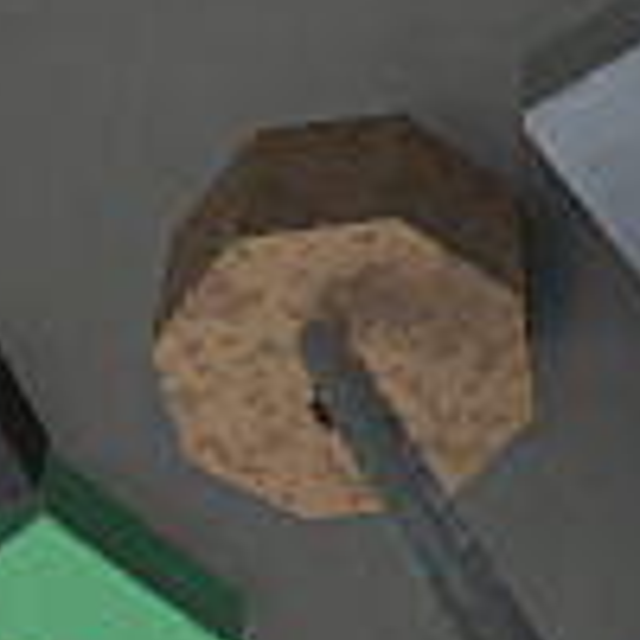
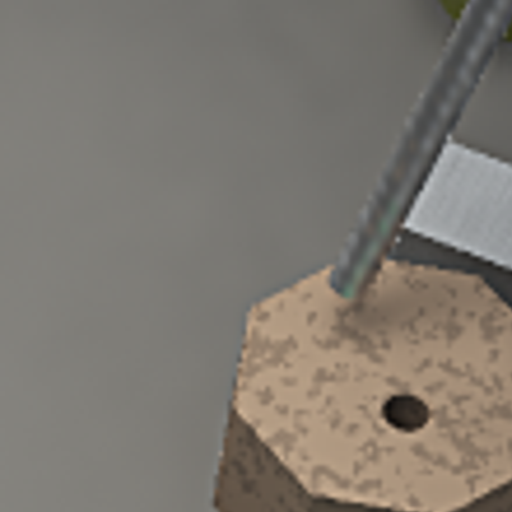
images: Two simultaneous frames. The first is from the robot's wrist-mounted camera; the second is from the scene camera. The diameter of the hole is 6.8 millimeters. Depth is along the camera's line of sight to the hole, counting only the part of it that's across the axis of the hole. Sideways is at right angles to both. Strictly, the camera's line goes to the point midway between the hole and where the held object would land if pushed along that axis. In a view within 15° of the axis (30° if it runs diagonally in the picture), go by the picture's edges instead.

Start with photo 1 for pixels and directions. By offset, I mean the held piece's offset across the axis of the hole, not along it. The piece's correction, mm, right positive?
3 mm
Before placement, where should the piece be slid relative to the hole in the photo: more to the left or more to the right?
It should be slid more to the right.
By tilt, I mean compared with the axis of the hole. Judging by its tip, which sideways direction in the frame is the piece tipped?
Left
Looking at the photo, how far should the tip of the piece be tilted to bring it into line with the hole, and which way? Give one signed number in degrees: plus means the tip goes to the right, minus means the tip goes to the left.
20°
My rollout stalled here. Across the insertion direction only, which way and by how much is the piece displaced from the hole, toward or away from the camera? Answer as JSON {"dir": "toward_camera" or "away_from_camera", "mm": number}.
{"dir": "toward_camera", "mm": 17}
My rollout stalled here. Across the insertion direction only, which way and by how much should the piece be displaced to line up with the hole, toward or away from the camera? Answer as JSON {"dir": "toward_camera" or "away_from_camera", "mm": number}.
{"dir": "away_from_camera", "mm": 17}
